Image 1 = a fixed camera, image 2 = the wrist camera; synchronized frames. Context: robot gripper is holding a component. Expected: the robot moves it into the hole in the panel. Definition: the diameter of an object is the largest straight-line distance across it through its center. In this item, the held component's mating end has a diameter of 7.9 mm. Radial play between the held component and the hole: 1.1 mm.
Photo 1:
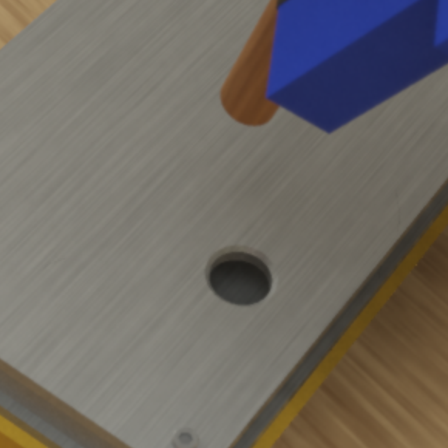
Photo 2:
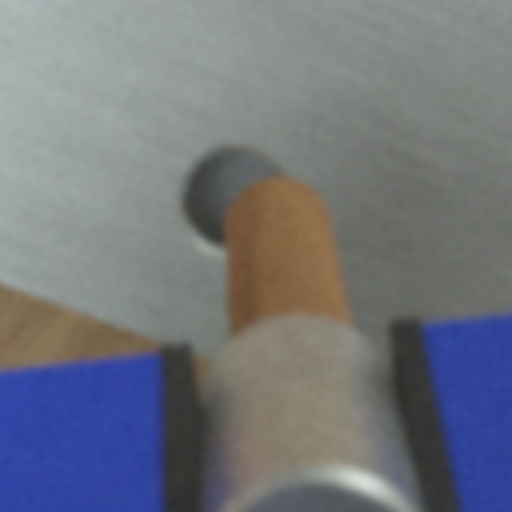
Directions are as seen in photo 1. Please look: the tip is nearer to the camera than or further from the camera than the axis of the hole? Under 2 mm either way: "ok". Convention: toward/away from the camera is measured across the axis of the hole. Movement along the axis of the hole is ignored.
ok
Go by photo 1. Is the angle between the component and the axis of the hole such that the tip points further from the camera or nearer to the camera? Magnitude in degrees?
5° further
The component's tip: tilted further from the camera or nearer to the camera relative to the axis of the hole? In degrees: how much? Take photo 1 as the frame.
5° further
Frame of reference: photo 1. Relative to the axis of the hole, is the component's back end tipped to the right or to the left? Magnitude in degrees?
11° right
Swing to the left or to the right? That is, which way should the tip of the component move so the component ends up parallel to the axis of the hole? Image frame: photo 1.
Right
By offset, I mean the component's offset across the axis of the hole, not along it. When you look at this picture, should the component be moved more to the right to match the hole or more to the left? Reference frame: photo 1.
right
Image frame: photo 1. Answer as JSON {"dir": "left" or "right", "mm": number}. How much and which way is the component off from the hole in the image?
{"dir": "left", "mm": 5}
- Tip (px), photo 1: (247, 101)
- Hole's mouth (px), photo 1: (241, 275)
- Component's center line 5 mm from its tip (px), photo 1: (259, 82)
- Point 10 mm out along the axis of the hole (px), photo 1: (251, 239)
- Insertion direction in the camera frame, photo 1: [-0.24, 0.47, 0.85]
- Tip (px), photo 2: (277, 225)
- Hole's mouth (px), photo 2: (234, 201)
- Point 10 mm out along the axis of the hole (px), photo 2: (245, 219)
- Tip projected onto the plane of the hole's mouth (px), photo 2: (223, 151)
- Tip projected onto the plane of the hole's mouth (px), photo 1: (208, 272)
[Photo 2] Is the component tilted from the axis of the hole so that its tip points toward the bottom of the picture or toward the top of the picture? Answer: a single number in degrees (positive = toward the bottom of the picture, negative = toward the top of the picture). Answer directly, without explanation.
-11
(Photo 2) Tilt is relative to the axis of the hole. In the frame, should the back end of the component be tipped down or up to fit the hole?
up
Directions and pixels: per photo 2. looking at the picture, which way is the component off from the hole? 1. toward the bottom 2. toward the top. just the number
2
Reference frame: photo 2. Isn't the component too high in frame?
Yes
